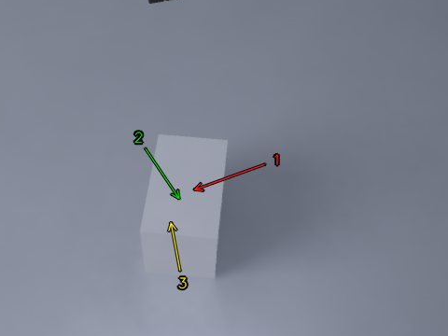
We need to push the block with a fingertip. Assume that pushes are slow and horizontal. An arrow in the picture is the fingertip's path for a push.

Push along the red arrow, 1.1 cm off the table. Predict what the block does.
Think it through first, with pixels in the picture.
The push goes from (264, 164) to (194, 189).
In the picture, it goes mostly left.
The center of mass is at (186, 205). Projected to the push's height, it's at (186, 216).
The push's line passes above the center of mass.
Pushing left, above the center of mass, turns it counterclockwise.
Answer: It slides, and turns counterclockwise by about 40° (seen from above).
